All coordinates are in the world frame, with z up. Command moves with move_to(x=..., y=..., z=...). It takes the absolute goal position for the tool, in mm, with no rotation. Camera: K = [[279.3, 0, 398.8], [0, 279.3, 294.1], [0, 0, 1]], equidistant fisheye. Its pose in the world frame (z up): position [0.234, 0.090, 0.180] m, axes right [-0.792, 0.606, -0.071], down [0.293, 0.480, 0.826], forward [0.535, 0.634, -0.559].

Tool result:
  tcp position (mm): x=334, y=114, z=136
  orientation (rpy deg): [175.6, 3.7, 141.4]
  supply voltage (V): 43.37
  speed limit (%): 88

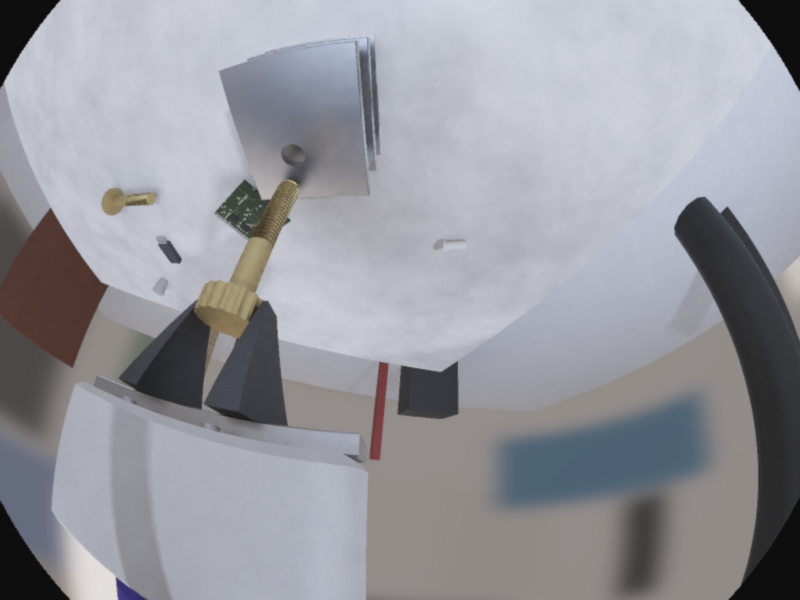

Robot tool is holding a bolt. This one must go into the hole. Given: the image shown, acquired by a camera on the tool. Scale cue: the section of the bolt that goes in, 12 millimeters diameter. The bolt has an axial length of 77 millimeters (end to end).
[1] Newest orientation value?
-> [175.6, 3.7, 141.4]

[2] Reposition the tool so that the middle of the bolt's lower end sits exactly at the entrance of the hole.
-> move_to(x=319, y=103, z=133)
